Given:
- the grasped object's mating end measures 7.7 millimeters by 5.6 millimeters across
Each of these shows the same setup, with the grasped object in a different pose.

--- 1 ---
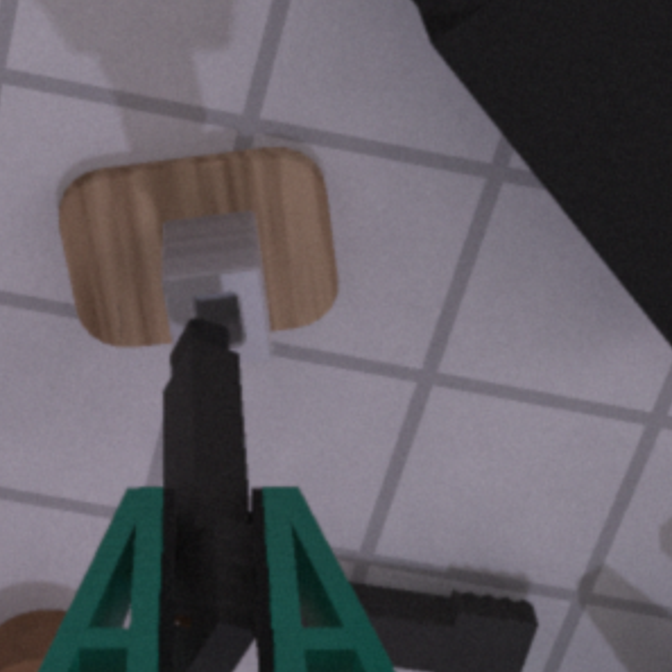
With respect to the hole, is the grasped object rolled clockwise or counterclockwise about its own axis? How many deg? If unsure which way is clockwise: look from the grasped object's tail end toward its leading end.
Clockwise, 30.8°
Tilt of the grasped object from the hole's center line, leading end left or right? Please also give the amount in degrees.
Left, 0.7°
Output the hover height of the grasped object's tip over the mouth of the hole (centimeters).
0.44 cm

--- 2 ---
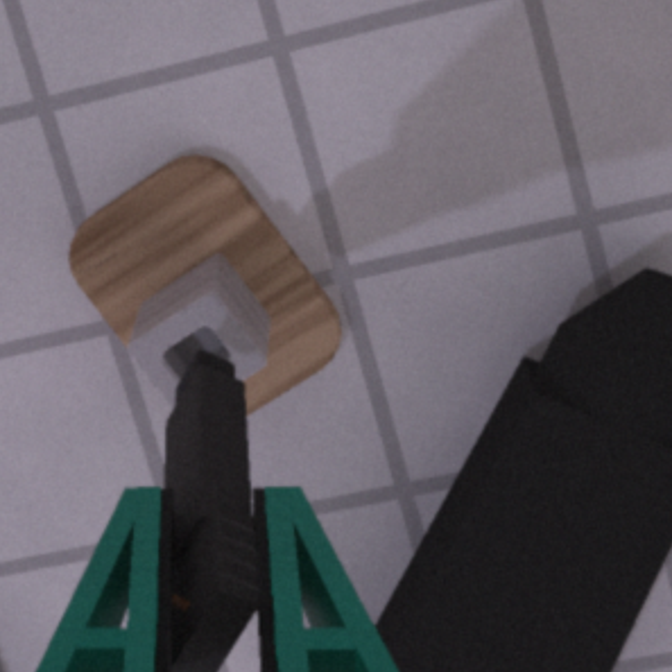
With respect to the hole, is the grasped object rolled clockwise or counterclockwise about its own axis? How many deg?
Counterclockwise, 26.9°
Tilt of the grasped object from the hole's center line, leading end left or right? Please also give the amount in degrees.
Left, 6.2°
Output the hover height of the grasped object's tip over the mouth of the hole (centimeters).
0.86 cm

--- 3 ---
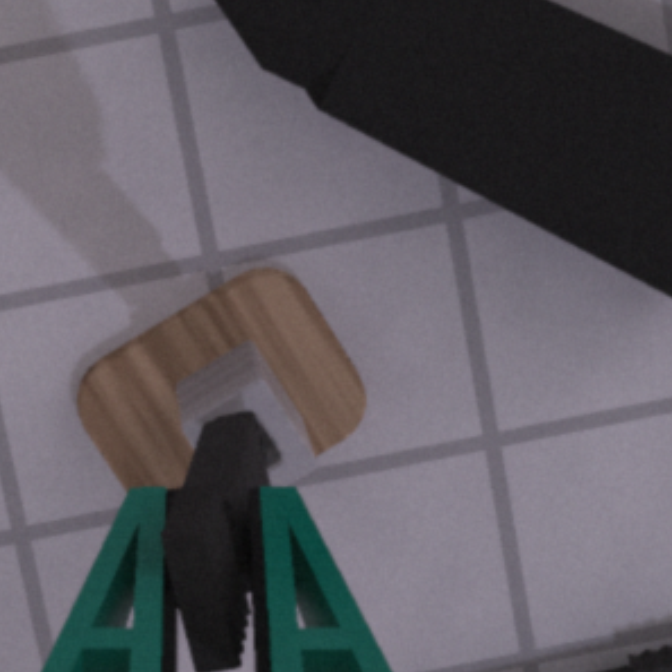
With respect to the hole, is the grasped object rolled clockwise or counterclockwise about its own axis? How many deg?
Clockwise, 16.8°
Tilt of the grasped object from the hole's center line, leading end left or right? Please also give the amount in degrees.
Right, 8.9°
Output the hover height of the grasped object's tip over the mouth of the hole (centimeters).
0.45 cm
